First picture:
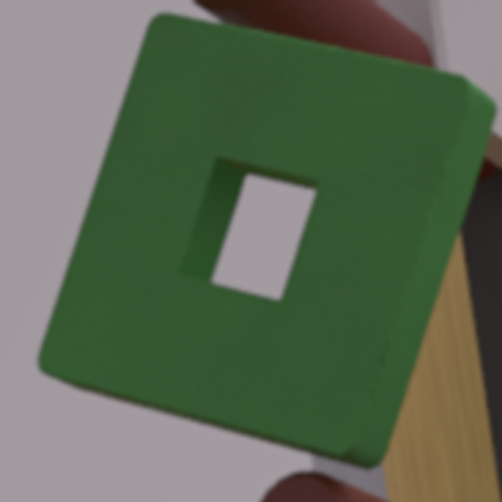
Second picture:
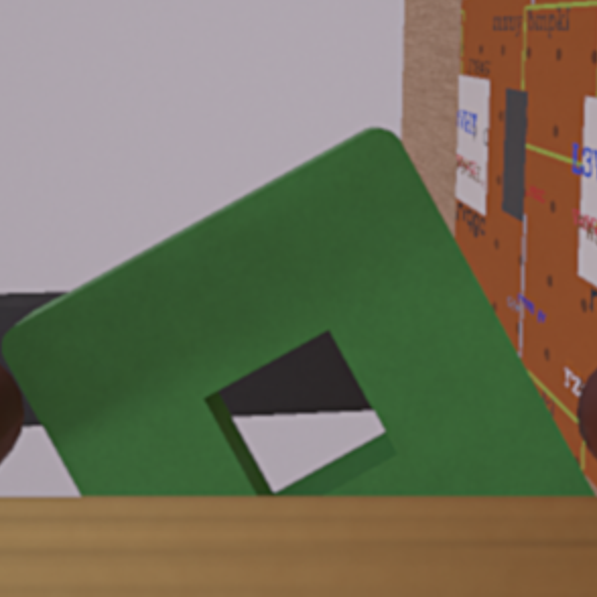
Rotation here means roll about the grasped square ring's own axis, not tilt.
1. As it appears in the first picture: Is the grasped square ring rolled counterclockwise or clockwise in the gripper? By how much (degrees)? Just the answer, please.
29° clockwise
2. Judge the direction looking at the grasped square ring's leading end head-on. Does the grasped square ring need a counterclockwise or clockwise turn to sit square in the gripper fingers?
counterclockwise
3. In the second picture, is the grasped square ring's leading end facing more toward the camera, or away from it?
away
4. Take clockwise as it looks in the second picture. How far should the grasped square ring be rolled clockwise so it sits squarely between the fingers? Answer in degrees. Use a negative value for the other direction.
29
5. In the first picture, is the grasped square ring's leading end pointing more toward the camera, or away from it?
toward
